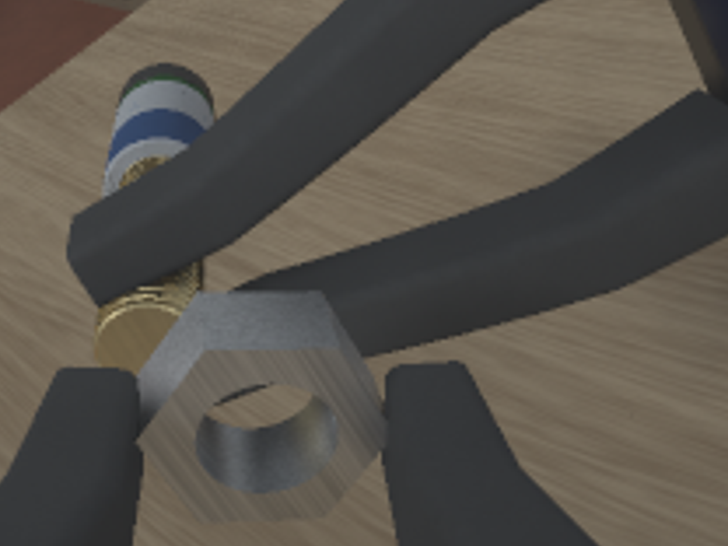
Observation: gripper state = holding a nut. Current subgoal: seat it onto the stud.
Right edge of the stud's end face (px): [201, 351]
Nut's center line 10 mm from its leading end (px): [263, 422]
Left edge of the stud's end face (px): [97, 349]
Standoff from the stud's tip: 16.4 mm

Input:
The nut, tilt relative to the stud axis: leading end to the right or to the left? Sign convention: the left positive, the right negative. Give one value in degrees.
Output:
3

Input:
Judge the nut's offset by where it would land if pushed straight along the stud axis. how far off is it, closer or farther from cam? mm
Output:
closer, 6.0 mm

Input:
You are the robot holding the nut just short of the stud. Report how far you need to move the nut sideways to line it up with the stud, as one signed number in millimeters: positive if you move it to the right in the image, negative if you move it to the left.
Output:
-13.6 mm

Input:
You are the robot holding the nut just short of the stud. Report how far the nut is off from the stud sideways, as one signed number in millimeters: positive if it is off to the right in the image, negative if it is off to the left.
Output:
+13.6 mm
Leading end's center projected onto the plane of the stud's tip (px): [248, 314]
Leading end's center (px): [254, 377]
